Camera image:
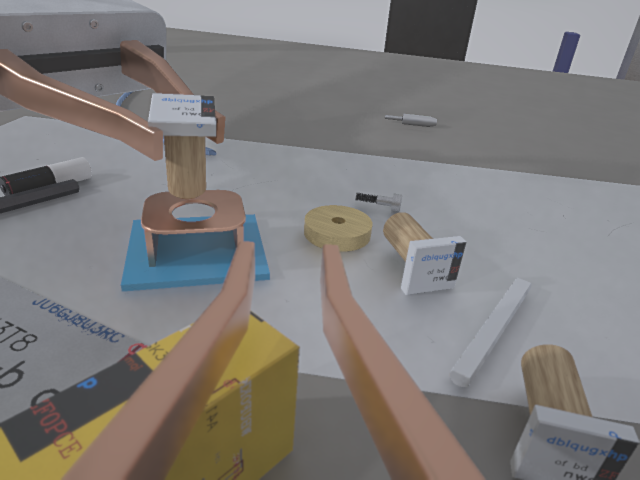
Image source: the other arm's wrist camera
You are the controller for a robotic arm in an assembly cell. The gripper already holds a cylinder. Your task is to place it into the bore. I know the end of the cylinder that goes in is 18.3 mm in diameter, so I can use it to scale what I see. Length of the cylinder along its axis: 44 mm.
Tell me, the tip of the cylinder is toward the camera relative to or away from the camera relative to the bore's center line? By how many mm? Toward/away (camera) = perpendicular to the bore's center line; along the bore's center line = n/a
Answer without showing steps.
away, 3.8 mm
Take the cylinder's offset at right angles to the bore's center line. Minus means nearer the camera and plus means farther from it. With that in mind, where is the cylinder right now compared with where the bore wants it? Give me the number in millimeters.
+3.8 mm
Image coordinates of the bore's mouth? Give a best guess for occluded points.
[193, 210]
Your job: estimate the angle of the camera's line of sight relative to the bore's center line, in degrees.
63°
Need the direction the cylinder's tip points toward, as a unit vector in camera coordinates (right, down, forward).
[-0.14, 0.76, 0.64]
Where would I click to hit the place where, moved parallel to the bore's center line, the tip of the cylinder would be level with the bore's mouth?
[188, 206]
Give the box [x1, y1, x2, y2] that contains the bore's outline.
[171, 200, 214, 220]
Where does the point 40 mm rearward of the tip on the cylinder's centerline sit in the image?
[183, 115]
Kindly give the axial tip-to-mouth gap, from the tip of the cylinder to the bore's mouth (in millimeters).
8.9 mm
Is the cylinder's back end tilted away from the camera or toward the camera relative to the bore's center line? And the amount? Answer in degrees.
toward, 10°
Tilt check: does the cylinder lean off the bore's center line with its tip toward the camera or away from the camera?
away
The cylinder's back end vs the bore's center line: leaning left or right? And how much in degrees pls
right, 1°
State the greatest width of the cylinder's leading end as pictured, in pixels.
30 px
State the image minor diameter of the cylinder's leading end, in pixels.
16 px
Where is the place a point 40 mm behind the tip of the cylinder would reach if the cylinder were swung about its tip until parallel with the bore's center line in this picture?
[181, 110]
